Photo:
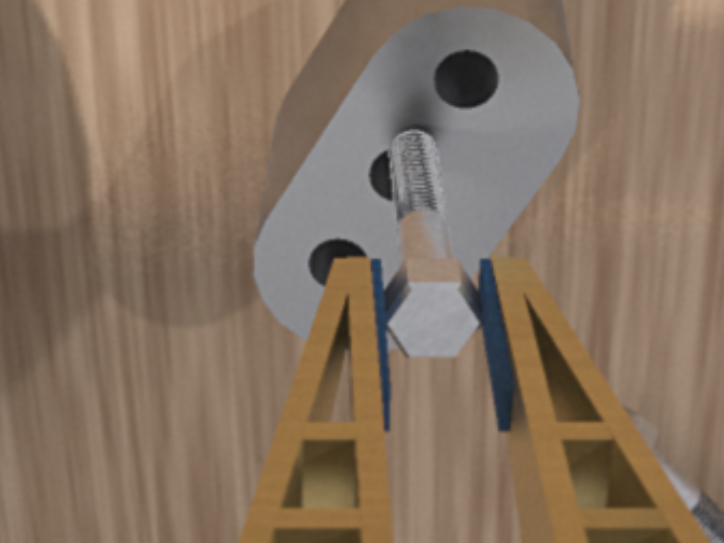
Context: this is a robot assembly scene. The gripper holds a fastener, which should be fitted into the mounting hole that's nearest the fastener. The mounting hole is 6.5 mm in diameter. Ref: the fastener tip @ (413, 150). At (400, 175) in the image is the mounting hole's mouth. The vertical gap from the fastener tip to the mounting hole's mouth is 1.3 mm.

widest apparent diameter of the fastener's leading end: 48 px
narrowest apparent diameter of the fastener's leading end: 42 px
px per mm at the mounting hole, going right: 9.7
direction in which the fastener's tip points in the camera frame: [0.00, -0.52, 0.86]
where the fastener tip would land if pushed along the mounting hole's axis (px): (413, 145)

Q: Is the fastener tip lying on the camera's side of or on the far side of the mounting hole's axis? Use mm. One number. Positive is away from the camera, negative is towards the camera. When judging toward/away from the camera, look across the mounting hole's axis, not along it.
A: -3.5

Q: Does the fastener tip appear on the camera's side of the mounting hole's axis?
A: yes
